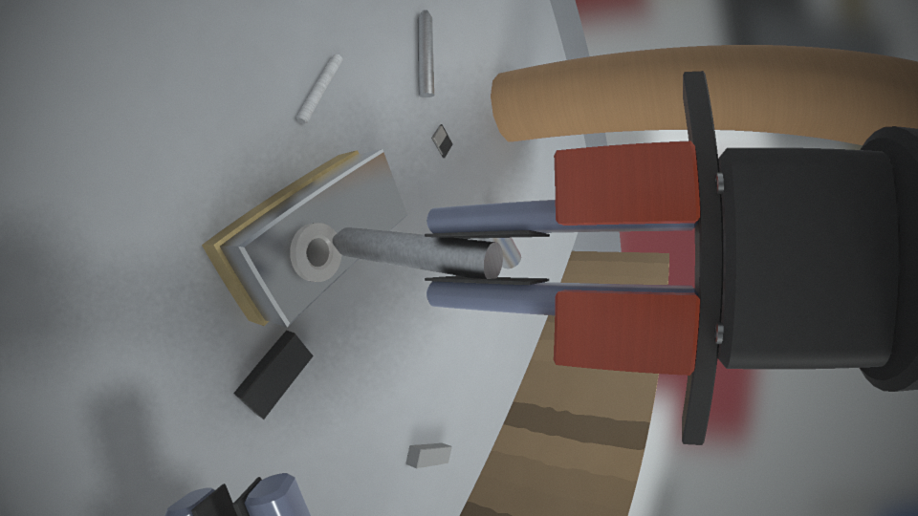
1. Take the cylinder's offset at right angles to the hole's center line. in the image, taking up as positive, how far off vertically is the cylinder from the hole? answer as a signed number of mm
+5.1 mm

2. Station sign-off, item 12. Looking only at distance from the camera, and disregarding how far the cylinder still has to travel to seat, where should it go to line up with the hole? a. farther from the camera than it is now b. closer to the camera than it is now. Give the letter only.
b

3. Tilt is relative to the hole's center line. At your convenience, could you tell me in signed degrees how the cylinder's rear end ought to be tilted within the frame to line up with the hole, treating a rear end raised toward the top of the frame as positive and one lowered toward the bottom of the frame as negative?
+5°

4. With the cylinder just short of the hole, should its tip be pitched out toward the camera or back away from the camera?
Out toward the camera

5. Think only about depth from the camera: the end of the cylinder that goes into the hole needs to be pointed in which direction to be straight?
Toward the camera
